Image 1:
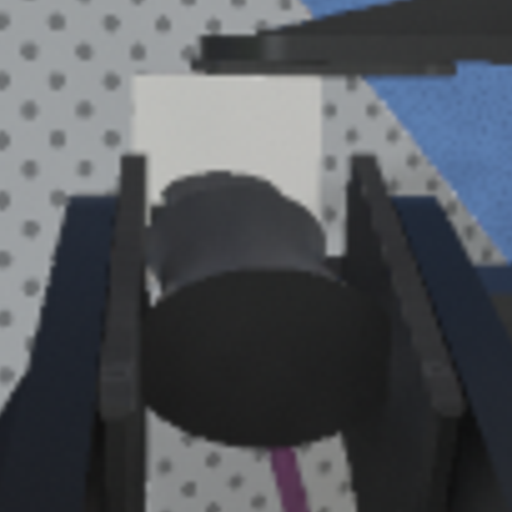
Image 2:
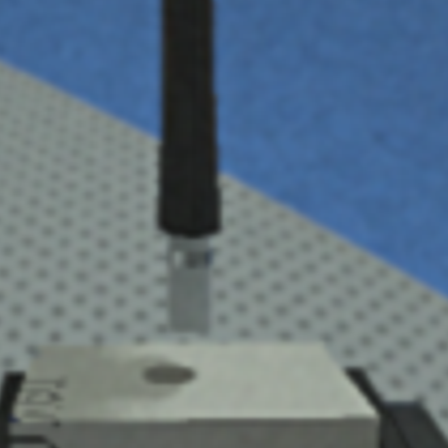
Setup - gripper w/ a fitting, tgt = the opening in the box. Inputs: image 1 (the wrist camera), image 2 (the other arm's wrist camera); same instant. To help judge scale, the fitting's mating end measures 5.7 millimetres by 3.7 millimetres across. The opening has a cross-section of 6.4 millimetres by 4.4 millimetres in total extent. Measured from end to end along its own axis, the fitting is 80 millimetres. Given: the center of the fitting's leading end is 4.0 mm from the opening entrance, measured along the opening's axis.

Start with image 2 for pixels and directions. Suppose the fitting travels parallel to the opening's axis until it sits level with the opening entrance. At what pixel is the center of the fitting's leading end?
[188, 372]
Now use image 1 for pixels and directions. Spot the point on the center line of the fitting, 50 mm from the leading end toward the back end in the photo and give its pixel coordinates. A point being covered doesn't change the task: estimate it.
[239, 262]
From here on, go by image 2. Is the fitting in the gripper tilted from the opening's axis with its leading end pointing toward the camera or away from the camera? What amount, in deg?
0°
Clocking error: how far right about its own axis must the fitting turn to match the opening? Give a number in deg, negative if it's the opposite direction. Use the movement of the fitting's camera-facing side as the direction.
0
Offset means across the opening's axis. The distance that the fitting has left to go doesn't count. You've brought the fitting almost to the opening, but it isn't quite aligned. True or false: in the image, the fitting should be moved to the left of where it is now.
True
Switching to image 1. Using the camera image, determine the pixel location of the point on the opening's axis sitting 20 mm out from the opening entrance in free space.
[227, 219]
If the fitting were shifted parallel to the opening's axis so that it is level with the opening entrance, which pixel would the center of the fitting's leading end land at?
[217, 181]
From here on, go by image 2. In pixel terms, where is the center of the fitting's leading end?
[189, 326]
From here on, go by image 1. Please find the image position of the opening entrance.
[220, 195]
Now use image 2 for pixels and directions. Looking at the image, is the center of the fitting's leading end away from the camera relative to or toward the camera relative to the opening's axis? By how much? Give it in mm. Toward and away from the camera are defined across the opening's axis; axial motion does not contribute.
away, 0.6 mm
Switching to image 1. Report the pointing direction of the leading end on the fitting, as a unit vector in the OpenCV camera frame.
[0.02, -0.16, 0.99]
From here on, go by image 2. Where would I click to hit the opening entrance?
[168, 374]
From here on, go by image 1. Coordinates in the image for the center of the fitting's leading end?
[218, 185]
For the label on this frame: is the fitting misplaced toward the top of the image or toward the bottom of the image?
Top
